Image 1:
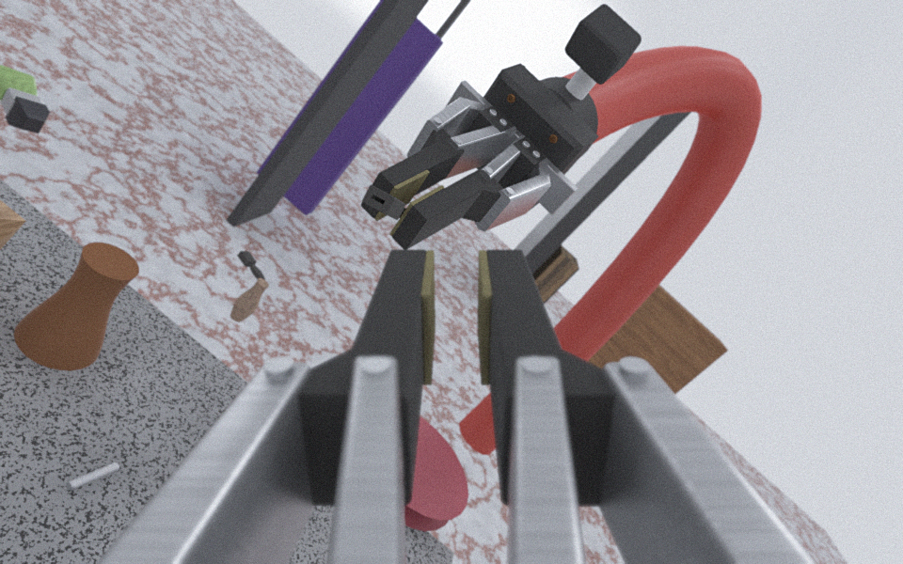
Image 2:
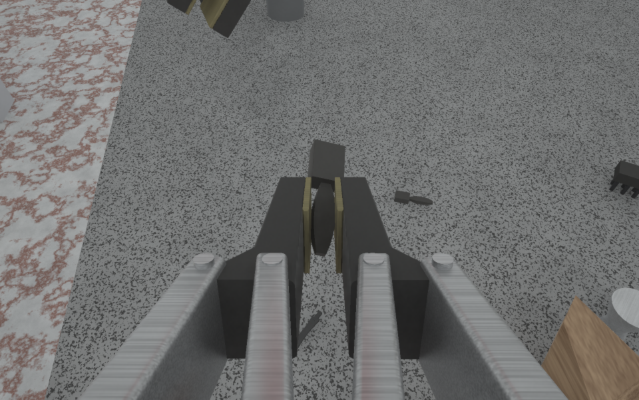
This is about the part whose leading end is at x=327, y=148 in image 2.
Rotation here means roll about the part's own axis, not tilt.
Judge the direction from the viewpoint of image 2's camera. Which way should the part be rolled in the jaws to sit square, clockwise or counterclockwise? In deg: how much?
16° counterclockwise
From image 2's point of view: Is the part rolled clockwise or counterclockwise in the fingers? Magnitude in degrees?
16° clockwise
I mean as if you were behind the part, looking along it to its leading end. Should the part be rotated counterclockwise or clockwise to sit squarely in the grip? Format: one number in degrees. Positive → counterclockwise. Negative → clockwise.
16
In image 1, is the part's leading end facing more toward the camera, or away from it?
Toward
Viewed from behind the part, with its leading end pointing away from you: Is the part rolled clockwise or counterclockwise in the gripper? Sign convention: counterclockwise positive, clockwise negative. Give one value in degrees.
-16
